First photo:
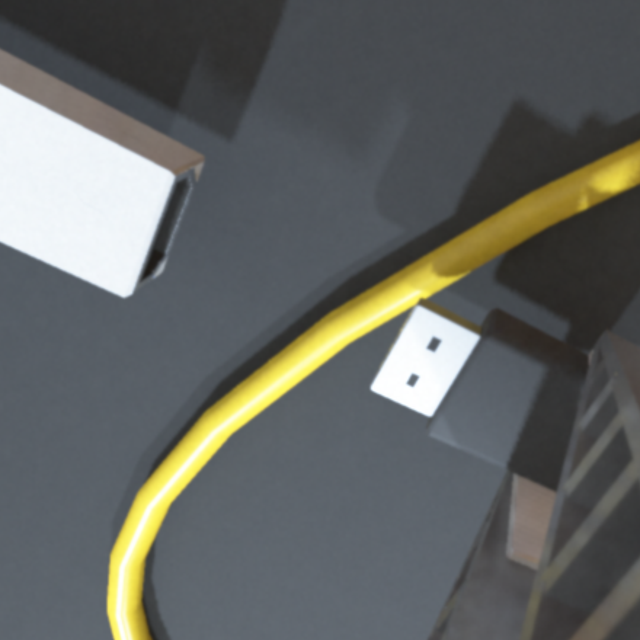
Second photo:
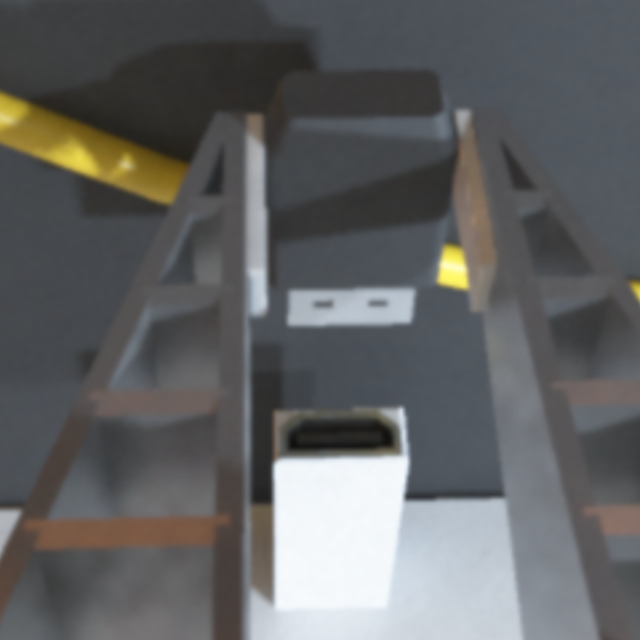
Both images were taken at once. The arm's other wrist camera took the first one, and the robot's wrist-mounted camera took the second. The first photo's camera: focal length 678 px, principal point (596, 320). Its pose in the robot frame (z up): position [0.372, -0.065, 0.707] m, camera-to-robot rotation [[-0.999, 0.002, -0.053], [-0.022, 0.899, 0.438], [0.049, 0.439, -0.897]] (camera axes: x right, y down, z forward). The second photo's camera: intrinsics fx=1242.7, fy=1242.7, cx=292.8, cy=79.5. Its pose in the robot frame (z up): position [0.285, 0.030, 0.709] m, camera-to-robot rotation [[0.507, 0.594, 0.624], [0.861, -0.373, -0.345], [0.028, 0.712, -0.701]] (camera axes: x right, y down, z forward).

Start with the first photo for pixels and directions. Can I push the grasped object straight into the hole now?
Yes. It's lined up and straight, so slide it straight in.
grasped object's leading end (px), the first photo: (396, 339)
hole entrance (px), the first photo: (167, 227)
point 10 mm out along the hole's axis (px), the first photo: (250, 268)
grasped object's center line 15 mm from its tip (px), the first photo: (498, 388)
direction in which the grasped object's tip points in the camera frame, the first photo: [-0.85, -0.46, -0.28]
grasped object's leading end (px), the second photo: (348, 309)
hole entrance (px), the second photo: (340, 434)
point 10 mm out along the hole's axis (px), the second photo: (342, 395)
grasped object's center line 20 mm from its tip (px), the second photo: (355, 198)
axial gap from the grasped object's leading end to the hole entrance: 29.3 mm
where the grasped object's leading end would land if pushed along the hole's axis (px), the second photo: (340, 434)
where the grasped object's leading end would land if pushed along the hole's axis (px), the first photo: (167, 227)

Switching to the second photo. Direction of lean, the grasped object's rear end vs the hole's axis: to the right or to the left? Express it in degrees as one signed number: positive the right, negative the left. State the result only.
0
